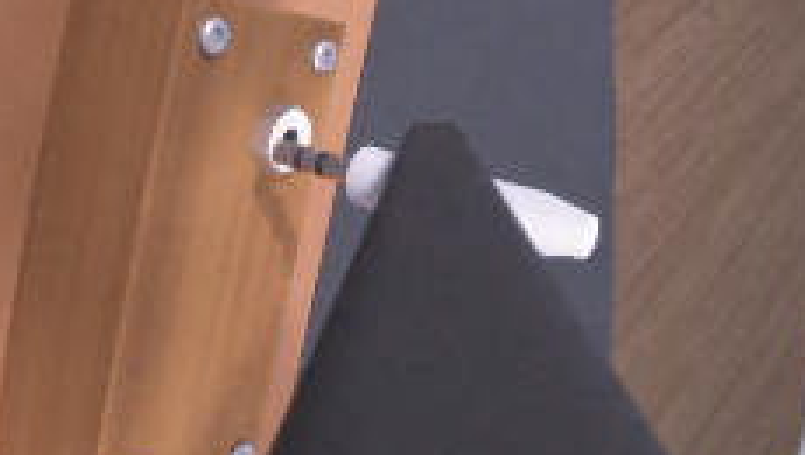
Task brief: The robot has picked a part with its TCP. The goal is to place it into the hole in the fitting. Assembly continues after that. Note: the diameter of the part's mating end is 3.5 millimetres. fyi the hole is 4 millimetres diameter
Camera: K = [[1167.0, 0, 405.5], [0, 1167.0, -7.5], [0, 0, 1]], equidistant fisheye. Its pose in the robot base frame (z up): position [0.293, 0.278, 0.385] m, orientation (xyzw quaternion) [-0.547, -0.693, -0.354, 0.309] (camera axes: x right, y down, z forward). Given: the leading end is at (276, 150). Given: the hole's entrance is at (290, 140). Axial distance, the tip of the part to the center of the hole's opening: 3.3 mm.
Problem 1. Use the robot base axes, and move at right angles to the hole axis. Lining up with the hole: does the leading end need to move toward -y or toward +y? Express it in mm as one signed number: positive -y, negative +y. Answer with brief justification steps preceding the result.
Move toward the bottom of the picture ≈ -1.9 mm, along [0.99, -0.14, 0.00]
Move away from the viewer ≈ 6.5 mm, along [0.14, 0.99, 0.00]
y: -1.9 × -0.14 + 6.5 × 0.99 = 6.7 mm
Answer: -6.7
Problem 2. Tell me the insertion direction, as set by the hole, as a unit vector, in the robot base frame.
[0.00, 0.00, -1.00]
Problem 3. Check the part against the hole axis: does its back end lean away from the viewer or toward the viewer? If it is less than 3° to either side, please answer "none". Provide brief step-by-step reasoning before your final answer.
Leading end at (276, 150)
30 mm back along its center line: (470, 204)
If it were straight, that would be at (461, 205)
The difference has a component of 8.9 px away from the viewer
At about 3.88 px/mm, that's 8.9 / 3.88 = 2.3 mm
Its back end leans asin(2.3 / 30) = 4° that way, so its leading end points toward the viewer
Answer: away
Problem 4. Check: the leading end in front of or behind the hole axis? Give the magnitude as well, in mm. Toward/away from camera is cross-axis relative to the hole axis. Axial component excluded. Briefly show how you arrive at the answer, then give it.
Leading end at (276, 150), hole at (290, 140)
Gap along the axis ≈ 3.3 mm
Pushed straight in, it lands at (259, 144)
Its miss has a component of 28.7 px toward the viewer
Scale that way ≈ 4.42 px/mm
Offset = 28.7 / 4.42 = 6.5 mm
Answer: 6.5 mm in front
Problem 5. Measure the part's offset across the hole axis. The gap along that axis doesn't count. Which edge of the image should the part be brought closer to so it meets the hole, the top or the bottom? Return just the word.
top
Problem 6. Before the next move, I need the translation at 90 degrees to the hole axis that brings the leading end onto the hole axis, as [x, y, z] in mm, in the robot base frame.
[-1.0, 6.7, 0.0]
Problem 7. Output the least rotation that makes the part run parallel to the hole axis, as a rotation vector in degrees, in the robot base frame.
[4, 0, 0]
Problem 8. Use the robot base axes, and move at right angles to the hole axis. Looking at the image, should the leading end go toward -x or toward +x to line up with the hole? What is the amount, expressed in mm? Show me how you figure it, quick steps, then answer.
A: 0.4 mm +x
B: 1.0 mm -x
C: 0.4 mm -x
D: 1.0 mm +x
Move toward the bottom of the picture ≈ -1.9 mm, along [0.99, -0.14, 0.00]
Move away from the viewer ≈ 6.5 mm, along [0.14, 0.99, 0.00]
x: -1.9 × 0.99 + 6.5 × 0.14 = -1.0 mm
Answer: B
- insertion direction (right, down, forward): [-0.82, -0.15, 0.56]
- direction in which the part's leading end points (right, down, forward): [-0.86, -0.16, 0.49]
